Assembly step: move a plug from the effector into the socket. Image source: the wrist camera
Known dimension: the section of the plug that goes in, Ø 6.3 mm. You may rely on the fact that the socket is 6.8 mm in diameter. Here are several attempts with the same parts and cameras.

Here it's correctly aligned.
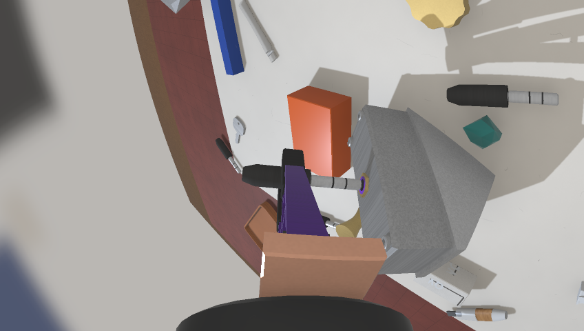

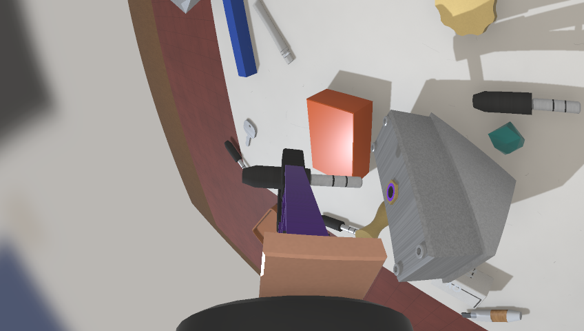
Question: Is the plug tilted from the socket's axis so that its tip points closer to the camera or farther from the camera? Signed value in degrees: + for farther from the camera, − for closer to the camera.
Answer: -1
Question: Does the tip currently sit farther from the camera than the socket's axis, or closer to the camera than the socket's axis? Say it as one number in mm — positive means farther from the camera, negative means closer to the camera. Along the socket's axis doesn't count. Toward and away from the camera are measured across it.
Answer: 5.5
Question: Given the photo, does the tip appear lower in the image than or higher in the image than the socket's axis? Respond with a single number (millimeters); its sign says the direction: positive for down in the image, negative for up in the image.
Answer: -4.2
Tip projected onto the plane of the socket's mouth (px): (387, 184)
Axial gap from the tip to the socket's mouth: 16.4 mm
